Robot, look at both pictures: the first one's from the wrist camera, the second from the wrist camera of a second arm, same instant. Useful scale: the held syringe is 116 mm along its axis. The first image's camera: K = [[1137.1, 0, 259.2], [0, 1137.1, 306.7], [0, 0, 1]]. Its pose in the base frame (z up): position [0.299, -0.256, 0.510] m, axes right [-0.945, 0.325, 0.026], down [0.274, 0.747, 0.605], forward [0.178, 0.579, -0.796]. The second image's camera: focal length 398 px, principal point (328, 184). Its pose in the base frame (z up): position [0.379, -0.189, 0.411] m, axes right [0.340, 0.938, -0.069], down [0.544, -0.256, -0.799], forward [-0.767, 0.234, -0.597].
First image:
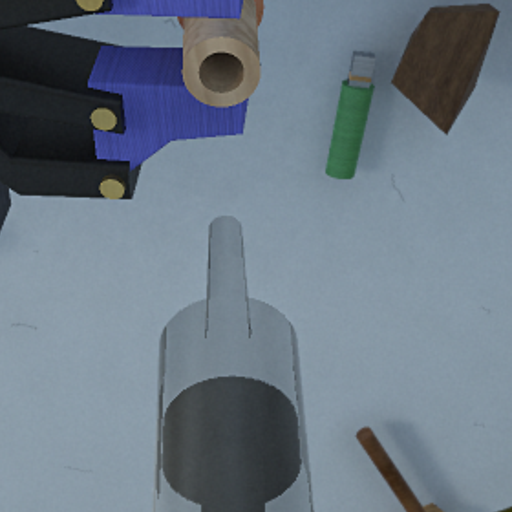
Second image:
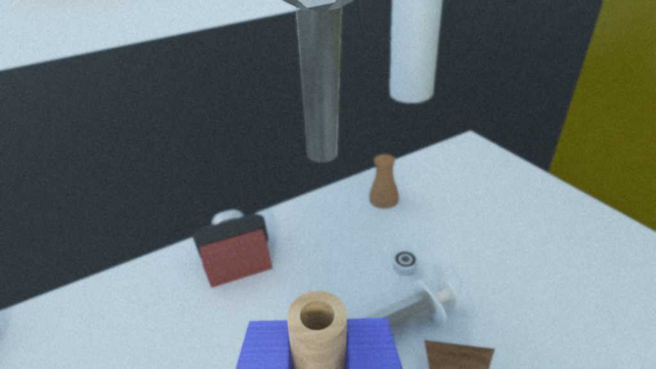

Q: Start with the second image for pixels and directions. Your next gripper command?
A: Move the held syringe 2 mm left. Then slide it straight in.
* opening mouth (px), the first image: (221, 72)
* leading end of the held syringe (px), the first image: (225, 228)
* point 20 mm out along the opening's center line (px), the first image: (223, 138)
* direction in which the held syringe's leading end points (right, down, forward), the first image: [-0.04, -0.65, 0.76]
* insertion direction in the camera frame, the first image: [-0.04, -0.65, 0.76]
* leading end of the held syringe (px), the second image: (322, 154)
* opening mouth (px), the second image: (317, 314)
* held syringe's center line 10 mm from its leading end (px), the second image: (320, 93)
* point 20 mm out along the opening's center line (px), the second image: (314, 248)
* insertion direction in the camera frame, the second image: [0.01, 0.81, 0.59]
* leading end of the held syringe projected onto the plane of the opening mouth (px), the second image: (325, 314)
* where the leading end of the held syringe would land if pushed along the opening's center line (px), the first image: (221, 82)
